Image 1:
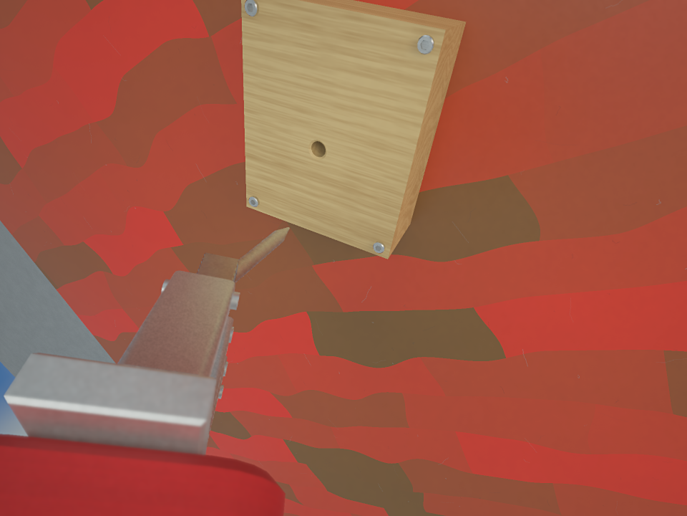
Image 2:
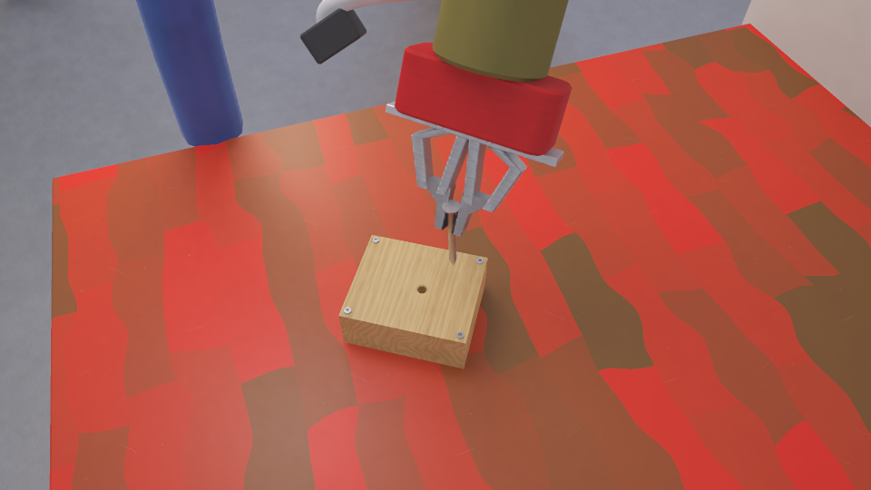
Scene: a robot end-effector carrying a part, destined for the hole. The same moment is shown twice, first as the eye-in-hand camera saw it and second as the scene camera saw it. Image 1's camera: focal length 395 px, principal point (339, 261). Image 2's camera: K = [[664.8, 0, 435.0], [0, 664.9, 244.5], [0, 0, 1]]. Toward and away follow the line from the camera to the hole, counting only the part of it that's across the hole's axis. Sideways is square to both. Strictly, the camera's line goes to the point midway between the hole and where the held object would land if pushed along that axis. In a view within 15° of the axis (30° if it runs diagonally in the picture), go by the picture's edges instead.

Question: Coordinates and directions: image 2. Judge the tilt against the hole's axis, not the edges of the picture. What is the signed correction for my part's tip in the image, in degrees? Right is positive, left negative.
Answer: -2.5°
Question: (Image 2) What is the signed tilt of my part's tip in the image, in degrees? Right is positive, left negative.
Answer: 2.5°
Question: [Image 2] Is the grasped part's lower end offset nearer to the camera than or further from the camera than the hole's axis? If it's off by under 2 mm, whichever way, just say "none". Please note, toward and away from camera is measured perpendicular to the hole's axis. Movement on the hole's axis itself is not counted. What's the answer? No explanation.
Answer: none
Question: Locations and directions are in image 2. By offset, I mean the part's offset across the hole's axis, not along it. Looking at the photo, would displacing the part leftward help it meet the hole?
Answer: Yes
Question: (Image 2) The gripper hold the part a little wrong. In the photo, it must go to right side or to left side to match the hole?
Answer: Left side
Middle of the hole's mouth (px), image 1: (317, 149)
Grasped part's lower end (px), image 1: (288, 227)
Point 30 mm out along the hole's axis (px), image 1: (282, 173)
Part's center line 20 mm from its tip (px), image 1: (262, 249)
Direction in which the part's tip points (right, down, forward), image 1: [0.41, -0.49, 0.77]
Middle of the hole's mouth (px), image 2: (422, 289)
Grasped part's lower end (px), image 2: (453, 265)
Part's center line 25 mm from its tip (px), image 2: (452, 244)
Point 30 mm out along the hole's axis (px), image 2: (421, 266)
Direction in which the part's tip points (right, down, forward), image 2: [0.04, 0.65, 0.76]
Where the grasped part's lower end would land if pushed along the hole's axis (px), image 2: (452, 290)
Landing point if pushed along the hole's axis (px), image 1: (322, 198)
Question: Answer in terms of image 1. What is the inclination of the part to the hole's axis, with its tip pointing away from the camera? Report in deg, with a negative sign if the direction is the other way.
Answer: 2.3
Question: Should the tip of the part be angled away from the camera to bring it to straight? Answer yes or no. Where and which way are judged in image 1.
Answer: no
